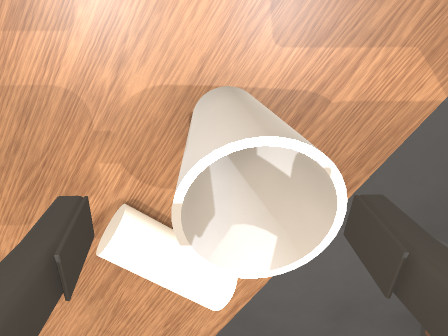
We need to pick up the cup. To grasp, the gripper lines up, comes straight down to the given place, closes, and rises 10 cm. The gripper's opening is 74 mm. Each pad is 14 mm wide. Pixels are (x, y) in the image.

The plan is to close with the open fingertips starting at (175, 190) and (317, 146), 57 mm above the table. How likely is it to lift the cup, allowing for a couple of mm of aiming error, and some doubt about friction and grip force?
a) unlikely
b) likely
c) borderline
b
